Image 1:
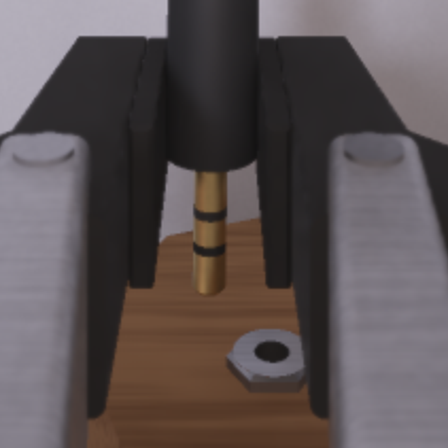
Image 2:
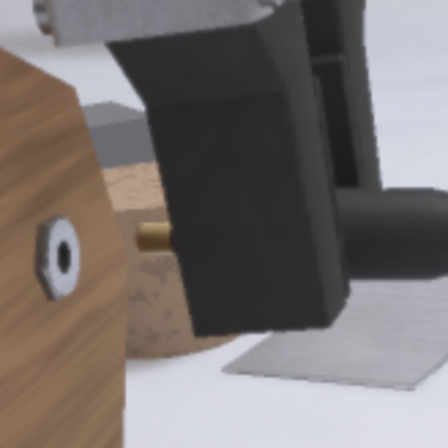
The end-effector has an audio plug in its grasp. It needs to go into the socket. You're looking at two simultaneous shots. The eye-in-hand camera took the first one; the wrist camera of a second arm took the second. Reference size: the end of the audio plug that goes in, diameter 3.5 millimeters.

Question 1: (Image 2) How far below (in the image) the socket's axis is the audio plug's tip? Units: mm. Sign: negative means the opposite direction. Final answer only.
-1.8
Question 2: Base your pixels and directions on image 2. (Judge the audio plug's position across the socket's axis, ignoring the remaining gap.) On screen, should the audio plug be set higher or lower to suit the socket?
lower
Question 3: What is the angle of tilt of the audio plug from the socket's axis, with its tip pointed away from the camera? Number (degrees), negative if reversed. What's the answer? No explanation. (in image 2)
1
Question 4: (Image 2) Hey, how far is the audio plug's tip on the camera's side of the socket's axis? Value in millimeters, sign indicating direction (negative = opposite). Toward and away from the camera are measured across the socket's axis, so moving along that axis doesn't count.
-6.3
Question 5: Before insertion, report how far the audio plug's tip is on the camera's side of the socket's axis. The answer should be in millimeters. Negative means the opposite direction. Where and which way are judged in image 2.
-6.3
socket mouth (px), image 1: (271, 352)
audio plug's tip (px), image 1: (209, 290)
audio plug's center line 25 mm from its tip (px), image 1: (212, 47)
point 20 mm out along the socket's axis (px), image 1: (271, 155)
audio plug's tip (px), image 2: (139, 239)
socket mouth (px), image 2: (63, 257)
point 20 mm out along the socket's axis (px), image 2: (241, 254)
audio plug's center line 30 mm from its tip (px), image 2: (406, 234)
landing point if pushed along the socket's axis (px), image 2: (86, 240)
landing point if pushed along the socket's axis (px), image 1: (208, 352)
